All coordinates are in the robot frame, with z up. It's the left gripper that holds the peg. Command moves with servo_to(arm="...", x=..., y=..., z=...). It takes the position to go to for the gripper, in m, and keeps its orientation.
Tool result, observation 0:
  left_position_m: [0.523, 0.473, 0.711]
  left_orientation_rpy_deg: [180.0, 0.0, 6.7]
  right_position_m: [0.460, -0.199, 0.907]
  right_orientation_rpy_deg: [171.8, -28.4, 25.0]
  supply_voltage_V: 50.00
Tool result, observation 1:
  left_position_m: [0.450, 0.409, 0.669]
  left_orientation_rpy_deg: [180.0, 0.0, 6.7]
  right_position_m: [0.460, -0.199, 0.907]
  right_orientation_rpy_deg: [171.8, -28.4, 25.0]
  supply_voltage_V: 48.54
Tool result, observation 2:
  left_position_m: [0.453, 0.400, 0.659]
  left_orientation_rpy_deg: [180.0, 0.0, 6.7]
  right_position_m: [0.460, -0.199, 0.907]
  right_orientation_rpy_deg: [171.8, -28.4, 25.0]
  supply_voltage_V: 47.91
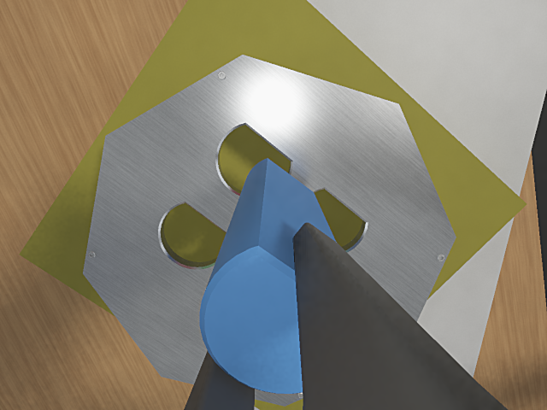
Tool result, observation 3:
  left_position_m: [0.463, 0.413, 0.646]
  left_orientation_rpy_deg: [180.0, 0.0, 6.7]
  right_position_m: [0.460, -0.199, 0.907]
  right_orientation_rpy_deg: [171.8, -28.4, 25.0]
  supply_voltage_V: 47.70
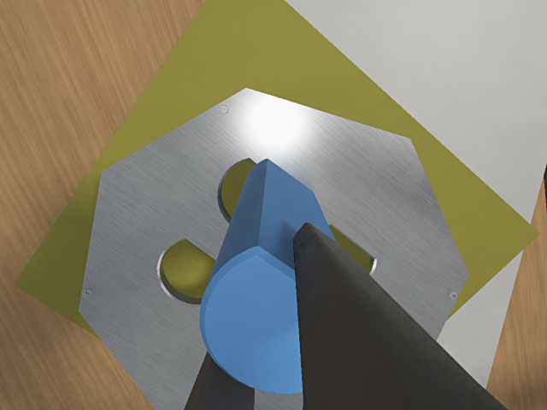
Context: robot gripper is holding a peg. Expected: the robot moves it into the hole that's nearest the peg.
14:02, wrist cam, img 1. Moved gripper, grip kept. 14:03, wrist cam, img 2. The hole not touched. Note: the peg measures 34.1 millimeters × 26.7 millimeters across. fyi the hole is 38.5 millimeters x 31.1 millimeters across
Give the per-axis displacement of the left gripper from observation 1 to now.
[0.013, 0.004, -0.023]
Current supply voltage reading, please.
47.70 V
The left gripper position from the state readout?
[0.463, 0.413, 0.646]
